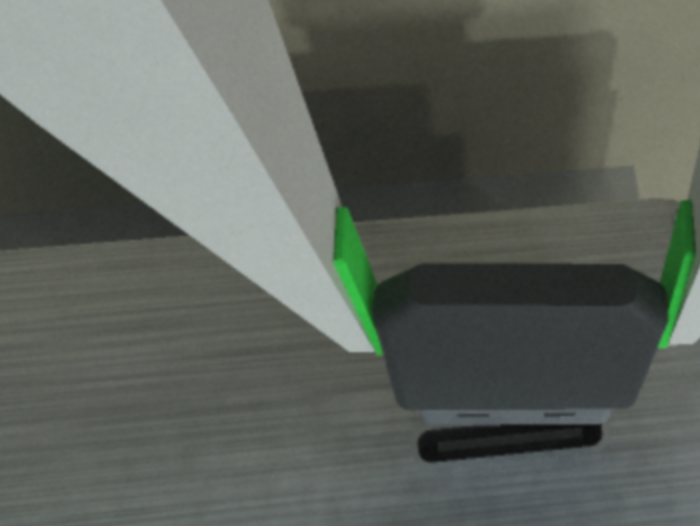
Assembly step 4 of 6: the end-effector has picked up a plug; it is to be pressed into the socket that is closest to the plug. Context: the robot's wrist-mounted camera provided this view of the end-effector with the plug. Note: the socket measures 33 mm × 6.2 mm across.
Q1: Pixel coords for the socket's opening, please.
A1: [510, 438]

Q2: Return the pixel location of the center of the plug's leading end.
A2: [515, 409]

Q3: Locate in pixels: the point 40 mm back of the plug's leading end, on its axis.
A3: [522, 304]

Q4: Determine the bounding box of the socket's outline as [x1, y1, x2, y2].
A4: [417, 414, 602, 462]

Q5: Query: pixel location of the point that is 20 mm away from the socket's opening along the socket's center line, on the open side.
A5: [511, 402]

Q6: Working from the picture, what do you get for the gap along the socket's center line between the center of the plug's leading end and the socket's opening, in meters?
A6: 0.0082 m

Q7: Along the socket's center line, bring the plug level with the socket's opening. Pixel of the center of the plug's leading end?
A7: [515, 423]

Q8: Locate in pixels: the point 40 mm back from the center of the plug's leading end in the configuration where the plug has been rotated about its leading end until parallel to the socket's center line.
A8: [519, 313]

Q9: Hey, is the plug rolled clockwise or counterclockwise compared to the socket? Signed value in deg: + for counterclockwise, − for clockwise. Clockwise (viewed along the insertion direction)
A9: -5

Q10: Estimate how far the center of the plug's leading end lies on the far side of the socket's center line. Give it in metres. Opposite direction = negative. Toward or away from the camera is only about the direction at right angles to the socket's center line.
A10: 0.0027

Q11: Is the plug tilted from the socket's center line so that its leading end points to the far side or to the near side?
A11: Near side

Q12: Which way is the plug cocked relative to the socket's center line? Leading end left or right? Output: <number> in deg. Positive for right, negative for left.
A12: -1
